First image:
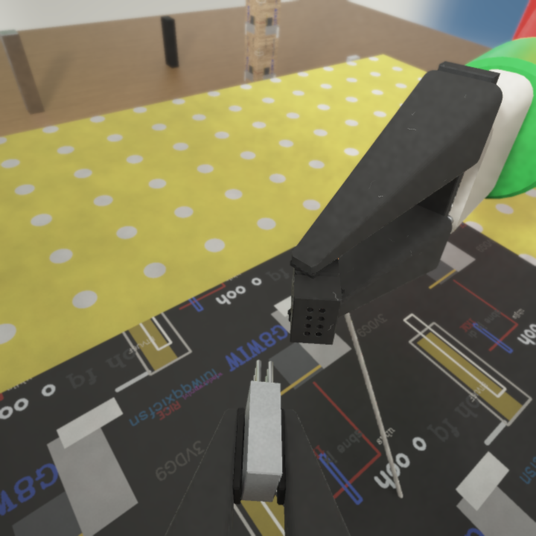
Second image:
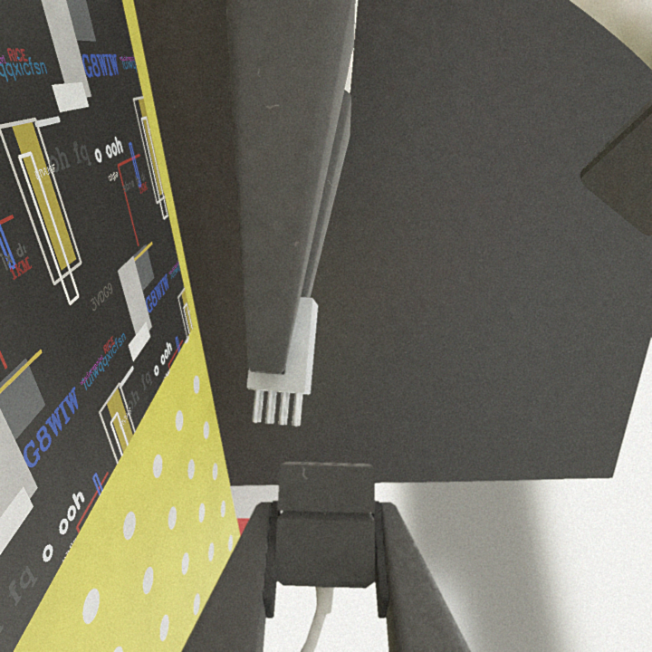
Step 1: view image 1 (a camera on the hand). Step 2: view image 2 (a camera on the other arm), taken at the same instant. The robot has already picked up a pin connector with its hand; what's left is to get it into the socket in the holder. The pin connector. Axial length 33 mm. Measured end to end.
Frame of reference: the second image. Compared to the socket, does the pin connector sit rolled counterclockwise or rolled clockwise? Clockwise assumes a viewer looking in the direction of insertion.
Clockwise
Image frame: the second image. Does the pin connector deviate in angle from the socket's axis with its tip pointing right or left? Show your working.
Tip at (275, 423)
10 mm back along its center line: (279, 384)
If it were straight, that would be at (277, 384)
The difference has a component of 2.1 px right
At about 3.84 px/mm, that's 2.1 / 3.84 = 0.5 mm
Its tail end leans asin(0.5 / 10) = 3° that way, so its tip points left
So: Left
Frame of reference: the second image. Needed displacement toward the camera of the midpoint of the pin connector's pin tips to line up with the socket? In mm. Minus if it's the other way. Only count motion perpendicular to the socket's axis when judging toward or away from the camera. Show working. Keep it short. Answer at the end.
The second image: tip at (275, 423), socket at (327, 463)
The first image: tip at (262, 373), socket at (314, 322)
Let g be the gap along the axis, d the offset away from the second image's camera, and s the offset to the right in the second image
s ≈ -12.7 mm
In the second image it looks 9.6 mm out along the axis: 1.0 g + 0.04 d = 9.6
In the first image it looks -15.8 mm across the axis (right is positive): -1.0 d + 0.04 s = -15.8
Solving: g = 9.0 mm, d = 15.3 mm
So: 15.3
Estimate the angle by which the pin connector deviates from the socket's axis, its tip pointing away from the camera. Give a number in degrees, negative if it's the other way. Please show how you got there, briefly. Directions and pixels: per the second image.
If it were straight, the pin connector would be seen about 92° from end-on
It's seen about 88° from end-on
Its tail end leans 92 - 88 = 4° toward the camera, so its tip points away from the camera
So: 4
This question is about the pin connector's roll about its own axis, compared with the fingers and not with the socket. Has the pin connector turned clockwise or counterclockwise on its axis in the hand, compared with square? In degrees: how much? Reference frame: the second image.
Clockwise, 7°
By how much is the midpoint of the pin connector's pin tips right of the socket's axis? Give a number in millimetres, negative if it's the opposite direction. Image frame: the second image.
-12.7
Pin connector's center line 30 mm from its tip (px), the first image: (260, 476)
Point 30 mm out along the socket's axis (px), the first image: (316, 420)
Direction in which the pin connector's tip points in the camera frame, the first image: [0.00, -0.62, 0.78]
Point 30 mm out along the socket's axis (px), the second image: (330, 333)
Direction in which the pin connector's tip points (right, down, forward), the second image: [-0.08, 0.98, -0.17]
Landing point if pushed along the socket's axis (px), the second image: (274, 459)
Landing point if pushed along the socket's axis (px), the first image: (264, 348)
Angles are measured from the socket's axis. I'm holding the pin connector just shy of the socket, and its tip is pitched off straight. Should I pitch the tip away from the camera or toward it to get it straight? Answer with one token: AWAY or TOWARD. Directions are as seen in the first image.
TOWARD
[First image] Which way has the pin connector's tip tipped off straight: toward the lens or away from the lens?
Away from the lens, by 3°.
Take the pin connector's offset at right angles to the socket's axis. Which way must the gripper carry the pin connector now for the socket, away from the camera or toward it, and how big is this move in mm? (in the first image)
Toward the camera, 13.3 mm.
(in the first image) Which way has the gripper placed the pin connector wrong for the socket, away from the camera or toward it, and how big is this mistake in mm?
Away from the camera, 13.3 mm.
